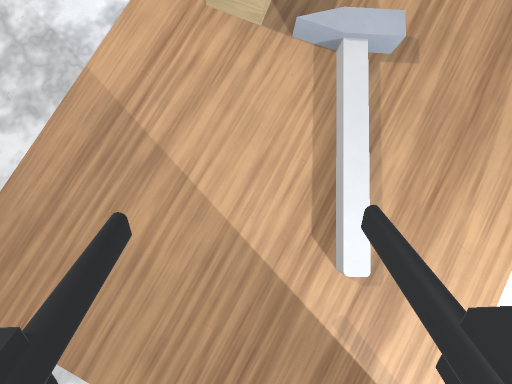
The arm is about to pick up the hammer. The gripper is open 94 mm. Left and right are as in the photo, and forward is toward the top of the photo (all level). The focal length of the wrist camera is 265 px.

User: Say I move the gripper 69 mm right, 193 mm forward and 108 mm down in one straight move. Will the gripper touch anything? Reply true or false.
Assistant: true

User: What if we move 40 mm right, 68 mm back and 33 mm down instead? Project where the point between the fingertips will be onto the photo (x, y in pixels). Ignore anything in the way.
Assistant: (325, 353)

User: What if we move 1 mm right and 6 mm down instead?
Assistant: (250, 220)

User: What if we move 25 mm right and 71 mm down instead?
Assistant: (284, 220)

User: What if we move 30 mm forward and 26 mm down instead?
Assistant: (247, 161)

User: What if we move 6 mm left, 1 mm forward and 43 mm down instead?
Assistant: (237, 217)

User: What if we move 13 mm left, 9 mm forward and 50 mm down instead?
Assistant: (225, 205)

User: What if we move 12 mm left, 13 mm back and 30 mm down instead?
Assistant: (223, 245)

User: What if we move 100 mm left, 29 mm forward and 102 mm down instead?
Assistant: (120, 183)
